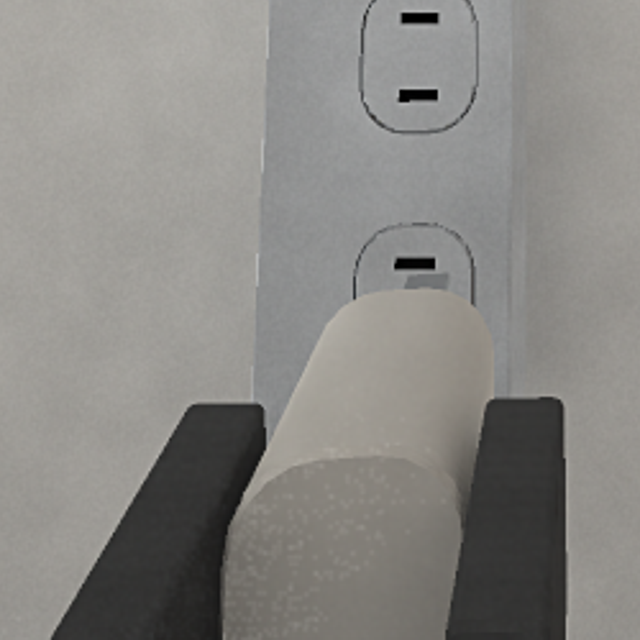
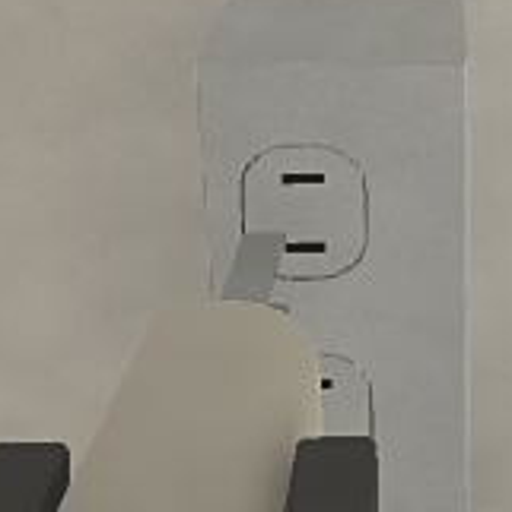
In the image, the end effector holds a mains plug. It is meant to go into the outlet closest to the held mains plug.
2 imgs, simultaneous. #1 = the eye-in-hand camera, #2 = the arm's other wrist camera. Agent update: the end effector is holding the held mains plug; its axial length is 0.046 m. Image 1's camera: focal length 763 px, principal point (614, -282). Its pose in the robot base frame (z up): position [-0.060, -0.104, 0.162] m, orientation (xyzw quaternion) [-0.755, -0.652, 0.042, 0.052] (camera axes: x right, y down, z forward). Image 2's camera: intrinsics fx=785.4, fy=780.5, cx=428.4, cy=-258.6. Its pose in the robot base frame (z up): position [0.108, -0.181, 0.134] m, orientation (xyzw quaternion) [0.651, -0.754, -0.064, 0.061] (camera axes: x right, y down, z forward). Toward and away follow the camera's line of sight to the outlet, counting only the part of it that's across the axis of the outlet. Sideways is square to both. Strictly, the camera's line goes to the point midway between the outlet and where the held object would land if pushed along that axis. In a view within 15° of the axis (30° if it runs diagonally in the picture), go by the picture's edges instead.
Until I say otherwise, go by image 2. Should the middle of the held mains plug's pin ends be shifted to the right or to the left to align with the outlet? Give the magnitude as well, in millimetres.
3.7 mm right
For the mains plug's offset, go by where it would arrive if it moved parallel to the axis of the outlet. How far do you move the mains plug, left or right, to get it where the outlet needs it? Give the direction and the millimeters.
3.7 mm right
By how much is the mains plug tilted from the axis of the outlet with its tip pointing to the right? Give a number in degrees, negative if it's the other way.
3
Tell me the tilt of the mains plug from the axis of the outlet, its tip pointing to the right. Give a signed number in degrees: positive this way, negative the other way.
3
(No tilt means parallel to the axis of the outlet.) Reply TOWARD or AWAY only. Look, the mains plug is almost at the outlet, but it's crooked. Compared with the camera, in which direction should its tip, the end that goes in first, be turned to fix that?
AWAY
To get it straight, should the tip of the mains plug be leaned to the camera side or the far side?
Lean it 2° to the far side.
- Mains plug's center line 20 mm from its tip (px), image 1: (401, 420)
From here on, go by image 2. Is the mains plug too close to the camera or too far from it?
Too far
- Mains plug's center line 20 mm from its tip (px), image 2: (227, 405)
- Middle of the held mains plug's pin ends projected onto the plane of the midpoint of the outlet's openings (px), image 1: (440, 289)
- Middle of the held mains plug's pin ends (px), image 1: (428, 322)
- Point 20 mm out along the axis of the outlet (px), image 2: (282, 326)
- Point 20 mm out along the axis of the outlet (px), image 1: (377, 394)
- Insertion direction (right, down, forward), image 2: [-0.01, -0.18, 0.98]
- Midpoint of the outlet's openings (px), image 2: (304, 213)
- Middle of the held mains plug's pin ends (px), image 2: (267, 270)
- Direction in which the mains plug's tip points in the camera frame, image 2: [0.05, -0.19, 0.98]
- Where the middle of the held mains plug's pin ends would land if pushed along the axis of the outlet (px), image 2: (277, 226)
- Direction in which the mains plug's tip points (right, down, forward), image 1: [-0.07, 0.15, 0.99]
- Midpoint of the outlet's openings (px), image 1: (414, 305)
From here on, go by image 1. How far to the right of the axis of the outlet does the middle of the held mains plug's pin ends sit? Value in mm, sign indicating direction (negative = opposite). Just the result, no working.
3.1
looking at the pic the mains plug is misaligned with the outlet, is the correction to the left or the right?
to the left
